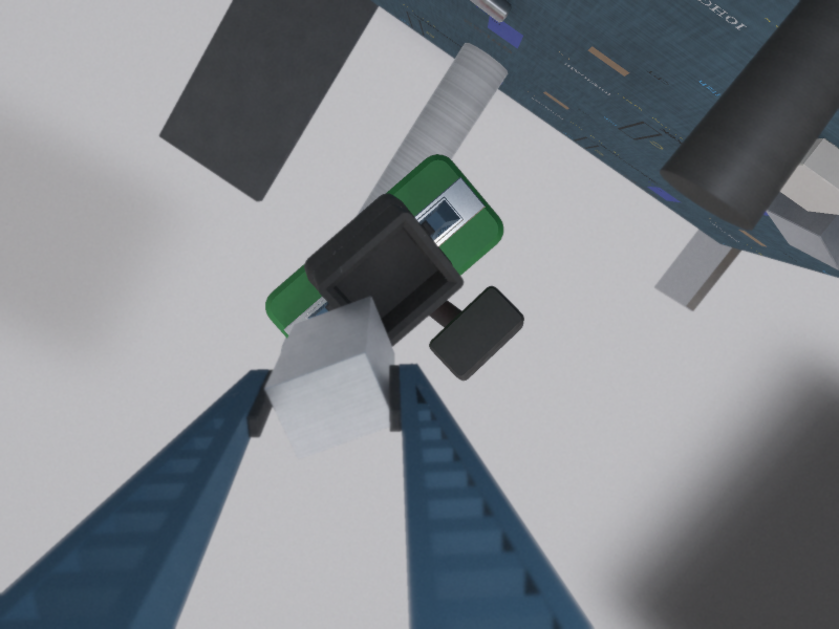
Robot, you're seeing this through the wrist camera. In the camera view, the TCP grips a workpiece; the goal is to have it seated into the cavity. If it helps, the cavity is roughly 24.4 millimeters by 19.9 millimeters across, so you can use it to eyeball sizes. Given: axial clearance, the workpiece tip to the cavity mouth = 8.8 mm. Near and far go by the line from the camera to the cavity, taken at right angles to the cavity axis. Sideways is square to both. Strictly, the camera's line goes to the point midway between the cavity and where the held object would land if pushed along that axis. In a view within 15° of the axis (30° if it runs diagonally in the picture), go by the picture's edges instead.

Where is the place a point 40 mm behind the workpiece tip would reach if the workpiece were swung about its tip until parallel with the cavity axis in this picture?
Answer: [373, 407]

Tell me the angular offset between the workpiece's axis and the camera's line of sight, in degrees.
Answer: 19°

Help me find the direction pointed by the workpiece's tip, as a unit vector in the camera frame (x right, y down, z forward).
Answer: [-0.04, -0.28, 0.96]

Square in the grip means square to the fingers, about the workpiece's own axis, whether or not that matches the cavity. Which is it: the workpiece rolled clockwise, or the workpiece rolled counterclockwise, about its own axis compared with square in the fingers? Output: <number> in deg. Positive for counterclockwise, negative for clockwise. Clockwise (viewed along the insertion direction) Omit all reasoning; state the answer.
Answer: 19

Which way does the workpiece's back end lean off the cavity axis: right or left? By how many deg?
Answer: left, 9°

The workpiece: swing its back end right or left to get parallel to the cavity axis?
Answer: right

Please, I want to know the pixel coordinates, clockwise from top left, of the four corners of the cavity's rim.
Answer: [333, 289], [404, 227], [449, 282], [381, 341]

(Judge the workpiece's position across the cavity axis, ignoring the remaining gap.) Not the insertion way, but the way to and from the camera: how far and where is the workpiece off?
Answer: 2.8 mm too far from the camera

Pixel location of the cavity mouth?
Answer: [393, 285]

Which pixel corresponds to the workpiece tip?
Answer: [344, 338]

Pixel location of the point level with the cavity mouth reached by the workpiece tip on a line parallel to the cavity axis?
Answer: [340, 327]

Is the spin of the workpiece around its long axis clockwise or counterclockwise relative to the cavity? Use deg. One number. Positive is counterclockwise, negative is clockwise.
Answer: -18

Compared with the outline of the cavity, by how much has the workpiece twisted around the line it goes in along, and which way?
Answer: Clockwise, 18°.

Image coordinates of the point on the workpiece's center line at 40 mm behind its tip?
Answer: [331, 403]

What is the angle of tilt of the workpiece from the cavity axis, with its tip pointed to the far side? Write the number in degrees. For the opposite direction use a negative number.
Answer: 7

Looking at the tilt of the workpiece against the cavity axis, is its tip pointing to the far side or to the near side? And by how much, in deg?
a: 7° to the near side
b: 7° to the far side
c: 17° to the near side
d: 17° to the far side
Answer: b

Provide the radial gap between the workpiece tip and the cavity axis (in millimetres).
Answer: 17.8 mm
